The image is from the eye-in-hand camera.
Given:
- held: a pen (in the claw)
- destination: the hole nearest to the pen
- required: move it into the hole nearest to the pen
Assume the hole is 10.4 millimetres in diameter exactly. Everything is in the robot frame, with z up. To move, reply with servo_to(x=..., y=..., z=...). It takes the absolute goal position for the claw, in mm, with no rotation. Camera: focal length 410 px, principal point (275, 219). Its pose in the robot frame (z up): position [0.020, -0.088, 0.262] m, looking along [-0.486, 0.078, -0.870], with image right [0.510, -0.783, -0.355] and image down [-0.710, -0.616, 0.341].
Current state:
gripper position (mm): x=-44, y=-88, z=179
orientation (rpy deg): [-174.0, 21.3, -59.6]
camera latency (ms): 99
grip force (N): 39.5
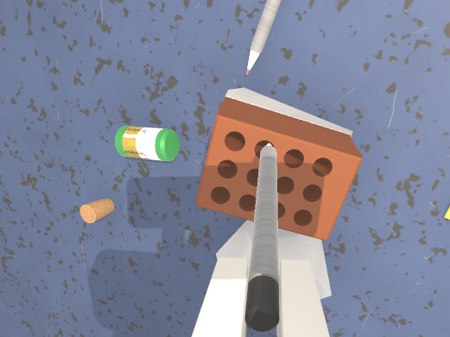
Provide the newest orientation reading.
[-174.0, 21.3, -59.6]
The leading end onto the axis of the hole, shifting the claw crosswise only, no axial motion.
servo_to(x=-48, y=-88, z=179)
